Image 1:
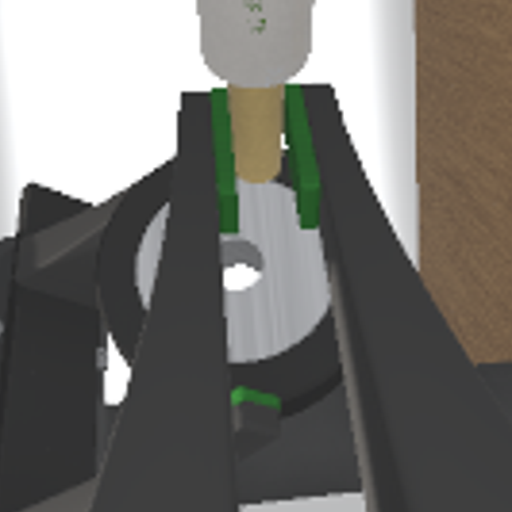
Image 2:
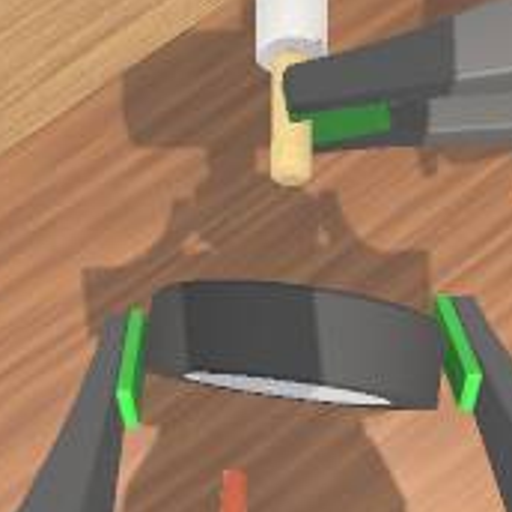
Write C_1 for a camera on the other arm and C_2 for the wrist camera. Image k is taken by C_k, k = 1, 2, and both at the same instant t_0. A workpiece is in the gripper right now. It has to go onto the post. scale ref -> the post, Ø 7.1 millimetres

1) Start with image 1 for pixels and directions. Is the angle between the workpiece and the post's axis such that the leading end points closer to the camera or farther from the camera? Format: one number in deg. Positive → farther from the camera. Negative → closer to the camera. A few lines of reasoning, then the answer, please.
Leading end at (236, 263)
10 mm back along its center line: (239, 284)
If it were straight, that would be at (237, 291)
The difference has a component of 6.3 px farther from the camera
At about 5.0 px/mm, that's 6.3 / 5.0 = 1.3 mm
Its back end leans asin(1.3 / 10) = 7° that way, so its leading end points closer to the camera
Answer: -7
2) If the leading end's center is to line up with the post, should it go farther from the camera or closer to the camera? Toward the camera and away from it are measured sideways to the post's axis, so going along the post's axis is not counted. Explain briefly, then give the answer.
Image 1: leading end at (236, 263), post at (256, 168)
Image 2: leading end at (296, 316), post at (291, 180)
Let g be the gap along the axis, d the offset away from image 1's camera, and s the offset to the right in image 1
s ≈ -3.6 mm
In image 1 it looks 16.0 mm out along the axis: 0.59 g - 0.81 d - 0.02 s = 16.0
In image 2 it looks 22.0 mm out along the axis: 0.91 g + 0.01 d + 0.41 s = 22.0
Solving: g = 25.8 mm, d = -0.9 mm
Answer: Farther
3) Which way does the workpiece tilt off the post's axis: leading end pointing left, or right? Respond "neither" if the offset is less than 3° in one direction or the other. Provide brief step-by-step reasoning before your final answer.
Leading end at (236, 263)
10 mm back along its center line: (239, 284)
If it were straight, that would be at (237, 291)
The difference has a component of 1.9 px right
At about 5.65 px/mm, that's 1.9 / 5.65 = 0.3 mm
Its back end leans asin(0.3 / 10) = 2° that way, so its leading end points left
Answer: neither
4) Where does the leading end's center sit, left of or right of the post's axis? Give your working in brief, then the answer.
Leading end at (236, 263), post at (256, 168)
Gap along the axis ≈ 25.7 mm
Pushed straight on, it lands at (231, 174)
Its miss has a component of 25.0 px left
Scale that way ≈ 7.0 px/mm
Offset = 25.0 / 7.0 = 3.6 mm
Answer: Left
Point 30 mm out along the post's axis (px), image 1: (257, 270)
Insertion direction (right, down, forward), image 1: [-0.05, -0.59, -0.81]
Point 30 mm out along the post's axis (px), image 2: (290, 346)
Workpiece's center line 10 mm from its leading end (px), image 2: (288, 376)
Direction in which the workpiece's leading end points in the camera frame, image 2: [0.14, -0.98, 0.12]
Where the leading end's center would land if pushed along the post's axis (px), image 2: (296, 172)
